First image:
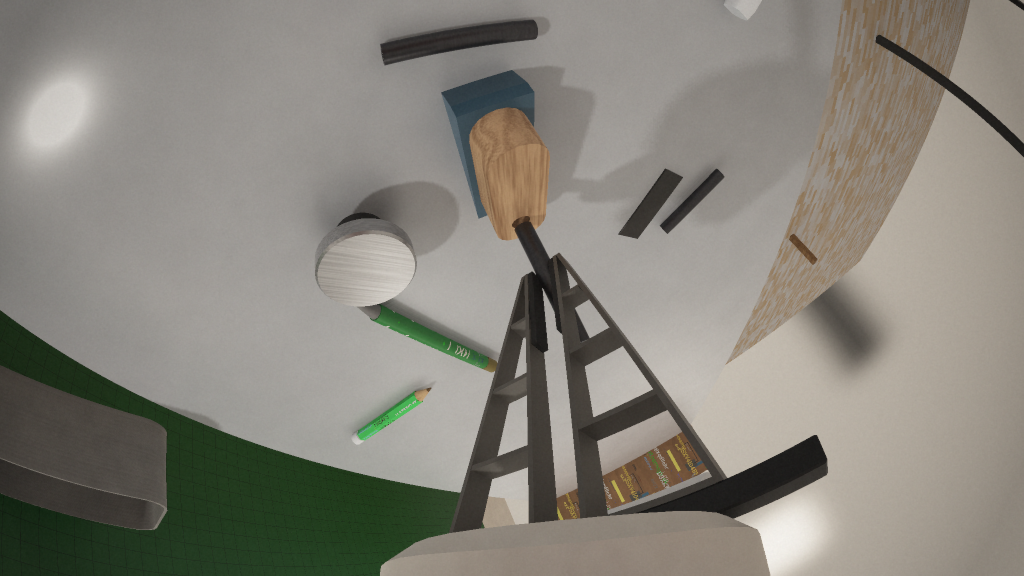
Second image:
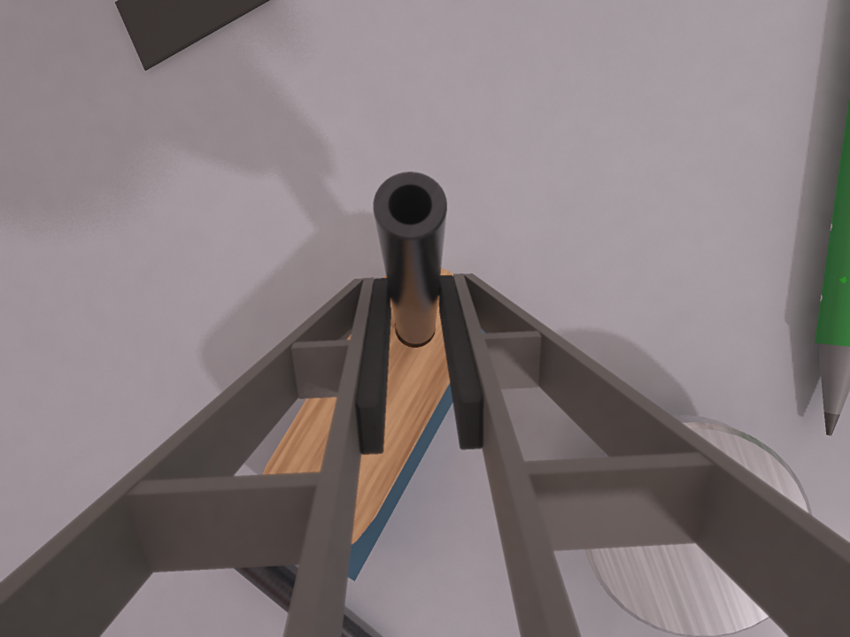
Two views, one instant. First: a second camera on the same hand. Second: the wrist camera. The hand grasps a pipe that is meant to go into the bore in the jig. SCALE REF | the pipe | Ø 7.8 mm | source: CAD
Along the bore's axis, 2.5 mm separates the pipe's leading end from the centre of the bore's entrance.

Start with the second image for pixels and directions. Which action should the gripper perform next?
It's lined up and straight, so guide it straight in.
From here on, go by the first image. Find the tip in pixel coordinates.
(523, 227)
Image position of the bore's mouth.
(521, 222)
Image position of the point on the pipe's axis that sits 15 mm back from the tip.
(538, 256)
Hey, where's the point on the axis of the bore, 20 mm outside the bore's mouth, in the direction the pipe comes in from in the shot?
(541, 261)
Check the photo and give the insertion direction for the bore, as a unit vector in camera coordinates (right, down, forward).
[-0.39, -0.86, 0.34]
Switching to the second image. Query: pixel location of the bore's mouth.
(415, 327)
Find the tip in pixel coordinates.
(415, 324)
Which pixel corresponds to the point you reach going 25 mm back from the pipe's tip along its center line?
(414, 287)
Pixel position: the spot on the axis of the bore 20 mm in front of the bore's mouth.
(413, 300)
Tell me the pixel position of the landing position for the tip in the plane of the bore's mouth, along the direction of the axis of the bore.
(416, 327)
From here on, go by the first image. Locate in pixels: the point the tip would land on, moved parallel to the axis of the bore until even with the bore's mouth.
(520, 222)
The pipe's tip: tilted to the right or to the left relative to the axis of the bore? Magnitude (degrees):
0.0 degrees
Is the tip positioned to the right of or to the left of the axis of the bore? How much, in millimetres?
0.2 mm left
